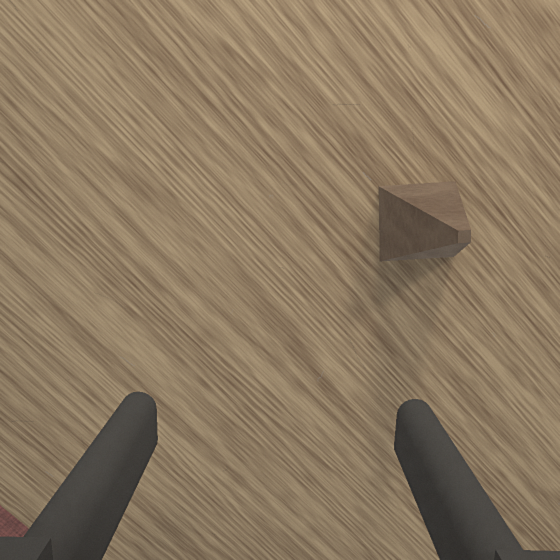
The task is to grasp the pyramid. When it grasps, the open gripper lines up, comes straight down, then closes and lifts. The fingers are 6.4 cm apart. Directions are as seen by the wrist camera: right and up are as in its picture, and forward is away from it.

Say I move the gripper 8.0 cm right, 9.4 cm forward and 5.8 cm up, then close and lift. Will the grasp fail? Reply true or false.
false

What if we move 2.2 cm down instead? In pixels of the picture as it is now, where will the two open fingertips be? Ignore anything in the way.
(158, 500) and (393, 506)

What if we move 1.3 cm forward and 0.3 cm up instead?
(170, 397) and (382, 402)

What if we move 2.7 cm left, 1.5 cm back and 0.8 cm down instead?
(27, 474) and (296, 481)

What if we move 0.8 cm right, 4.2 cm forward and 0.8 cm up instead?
(210, 363) and (385, 367)

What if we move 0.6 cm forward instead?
(164, 414) and (388, 420)

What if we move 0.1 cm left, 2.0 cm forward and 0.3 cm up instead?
(172, 392) and (374, 397)

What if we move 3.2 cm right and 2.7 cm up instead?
(276, 322) and (511, 328)

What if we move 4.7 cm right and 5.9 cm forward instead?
(314, 374) and (472, 378)
